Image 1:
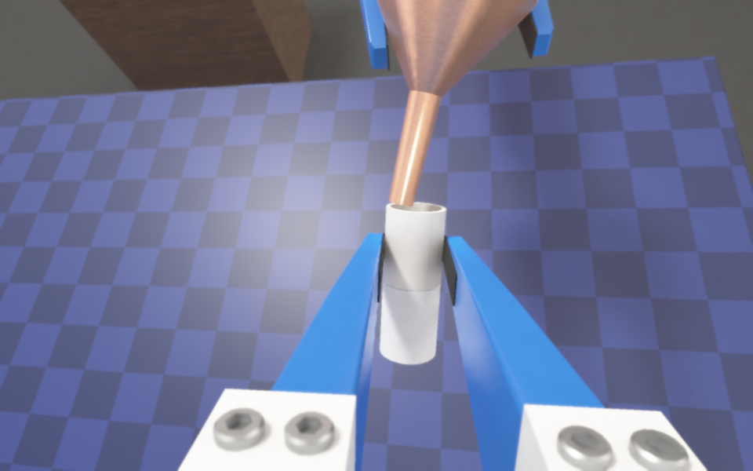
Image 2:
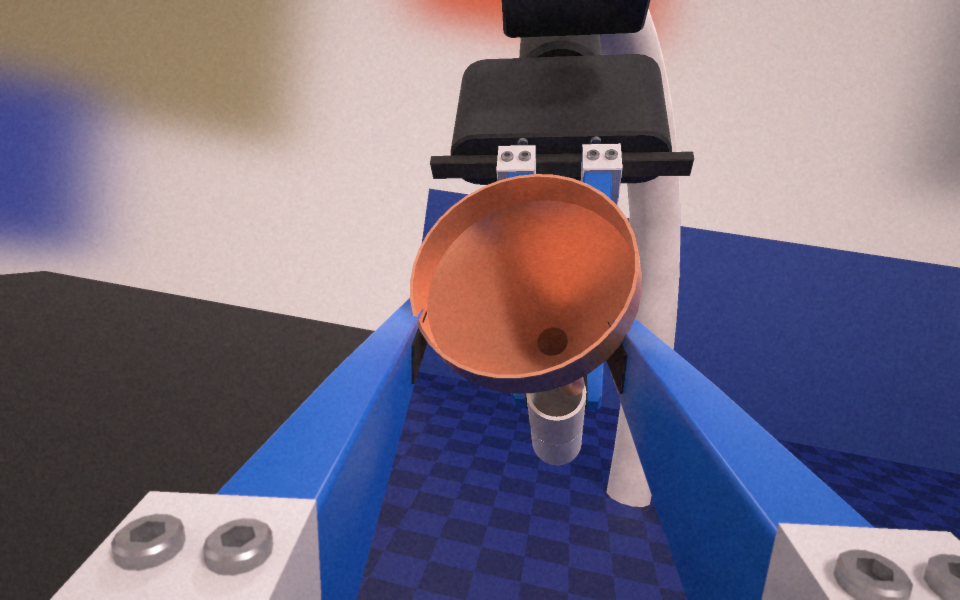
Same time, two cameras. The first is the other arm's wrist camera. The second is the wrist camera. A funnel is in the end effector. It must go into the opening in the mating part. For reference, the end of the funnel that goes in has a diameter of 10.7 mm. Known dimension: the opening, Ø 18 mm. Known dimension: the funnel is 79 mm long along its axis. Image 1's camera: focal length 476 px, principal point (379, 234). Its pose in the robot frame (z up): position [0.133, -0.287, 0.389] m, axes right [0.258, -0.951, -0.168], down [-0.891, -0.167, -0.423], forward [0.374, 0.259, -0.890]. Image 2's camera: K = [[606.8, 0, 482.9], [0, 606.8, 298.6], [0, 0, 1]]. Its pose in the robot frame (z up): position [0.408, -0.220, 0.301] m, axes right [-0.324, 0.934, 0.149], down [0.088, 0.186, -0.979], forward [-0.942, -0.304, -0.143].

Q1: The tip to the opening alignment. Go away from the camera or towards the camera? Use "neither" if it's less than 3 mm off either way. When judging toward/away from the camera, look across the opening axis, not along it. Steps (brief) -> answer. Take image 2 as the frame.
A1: Image 2: tip at (572, 384), opening at (556, 391)
Image 1: tip at (400, 203), opening at (416, 207)
Let g be the gap along the axis, d the offset away from image 2's camera, and s the offset to the right in image 2
s ≈ 5.4 mm
In image 2 it looks 2.6 mm out along the axis: 0.38 g + 0.93 d - 0.03 s = 2.6
In image 1 it looks 1.0 mm out along the axis: 0.99 g - 0.17 d = 1.0
Solving: g = 1.4 mm, d = 2.4 mm
Answer: neither
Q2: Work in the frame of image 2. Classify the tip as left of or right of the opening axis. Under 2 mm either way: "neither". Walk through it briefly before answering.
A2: Tip at (572, 384), opening at (556, 391)
Gap along the axis ≈ 1.4 mm
Pushed straight in, it lands at (572, 385)
Its miss has a component of 15.9 px right
Scale that way ≈ 2.93 px/mm
Offset = 15.9 / 2.93 = 5.4 mm
Answer: right
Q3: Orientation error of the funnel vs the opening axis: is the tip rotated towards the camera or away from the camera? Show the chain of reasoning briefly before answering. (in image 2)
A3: Tip at (572, 384)
50 mm back along its center line: (543, 321)
If it were straight, that would be at (575, 312)
The difference has a component of 8.7 px towards the camera
At about 3.2 px/mm, that's 8.7 / 3.2 = 2.7 mm
Its tail end leans asin(2.7 / 50) = 3° that way, so its tip points away from the camera
Answer: away
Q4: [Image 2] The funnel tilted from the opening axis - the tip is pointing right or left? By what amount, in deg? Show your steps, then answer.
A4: Tip at (572, 384)
50 mm back along its center line: (543, 321)
If it were straight, that would be at (575, 312)
The difference has a component of 31.7 px left
At about 3.69 px/mm, that's 31.7 / 3.69 = 8.6 mm
Its tail end leans asin(8.6 / 50) = 10° that way, so its tip points right
Answer: right, 10°
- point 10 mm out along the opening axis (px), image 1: (417, 178)
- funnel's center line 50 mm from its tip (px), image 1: (435, 52)
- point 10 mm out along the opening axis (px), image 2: (555, 380)
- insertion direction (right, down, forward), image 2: [0.11, 0.51, 0.85]
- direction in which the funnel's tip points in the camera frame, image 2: [0.28, 0.46, 0.84]
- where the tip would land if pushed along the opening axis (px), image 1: (400, 207)
